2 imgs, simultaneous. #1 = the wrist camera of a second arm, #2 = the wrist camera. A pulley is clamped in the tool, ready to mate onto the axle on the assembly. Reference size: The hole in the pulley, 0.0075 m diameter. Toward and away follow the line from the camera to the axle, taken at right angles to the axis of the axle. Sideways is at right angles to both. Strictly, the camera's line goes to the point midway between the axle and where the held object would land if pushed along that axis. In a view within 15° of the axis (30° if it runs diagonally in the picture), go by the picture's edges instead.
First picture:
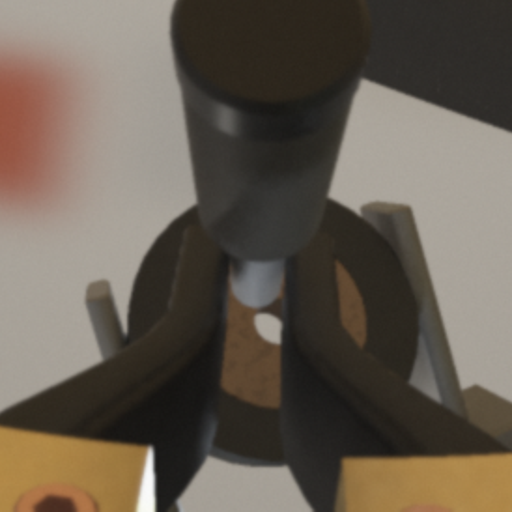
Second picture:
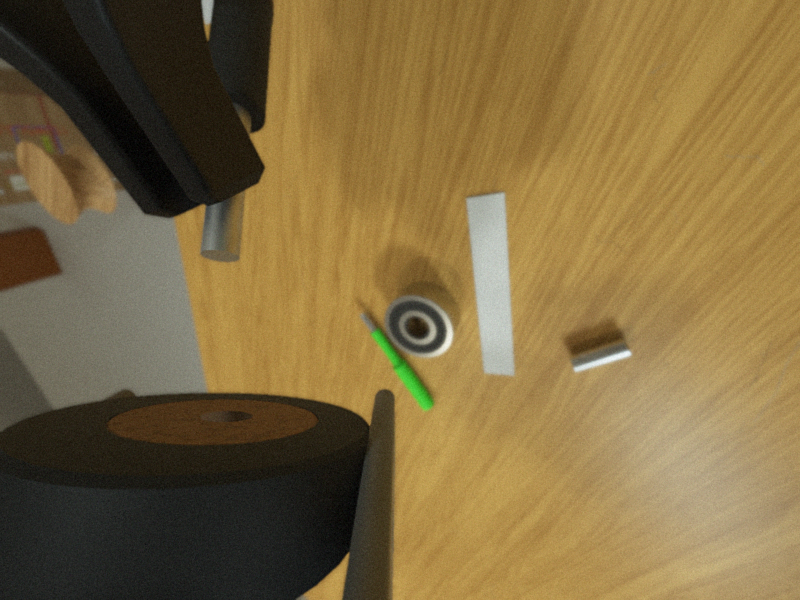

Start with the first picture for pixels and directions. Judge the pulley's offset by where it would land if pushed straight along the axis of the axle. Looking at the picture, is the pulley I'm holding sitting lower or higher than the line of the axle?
higher
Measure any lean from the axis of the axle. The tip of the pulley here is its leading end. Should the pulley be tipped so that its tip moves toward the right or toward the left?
Its tip should move toward the left.
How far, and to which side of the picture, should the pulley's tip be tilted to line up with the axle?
8° to the left
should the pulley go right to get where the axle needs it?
no
